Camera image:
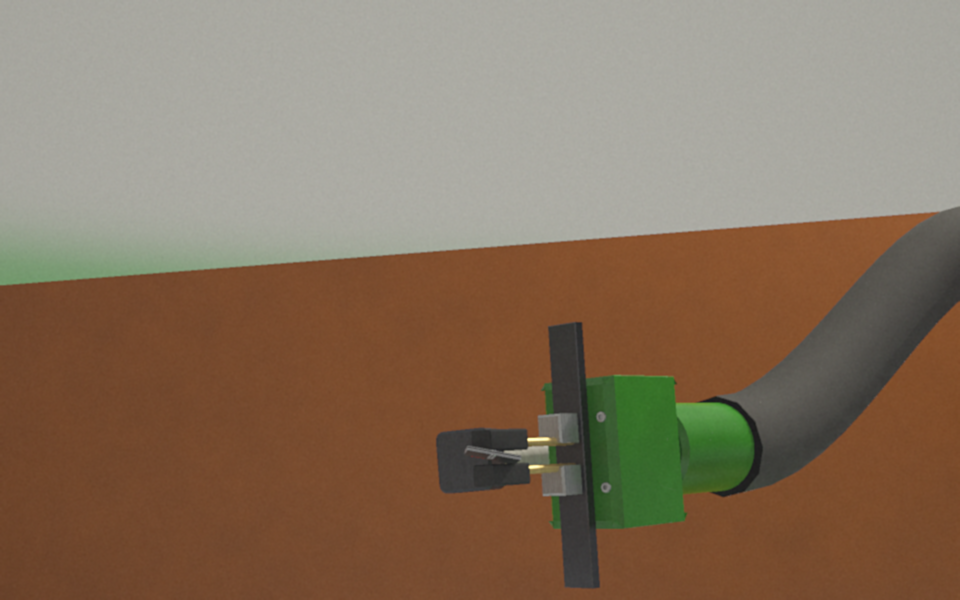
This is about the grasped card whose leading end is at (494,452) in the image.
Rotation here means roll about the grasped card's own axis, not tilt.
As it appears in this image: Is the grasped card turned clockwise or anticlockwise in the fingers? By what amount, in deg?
Clockwise, 14°
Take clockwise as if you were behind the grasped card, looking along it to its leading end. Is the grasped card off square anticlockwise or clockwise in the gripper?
Anticlockwise
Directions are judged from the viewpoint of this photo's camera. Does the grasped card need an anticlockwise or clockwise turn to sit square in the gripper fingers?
Anticlockwise
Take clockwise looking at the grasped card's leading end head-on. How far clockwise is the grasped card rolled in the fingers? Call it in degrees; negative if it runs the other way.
+14
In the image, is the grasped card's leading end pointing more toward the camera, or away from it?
Toward
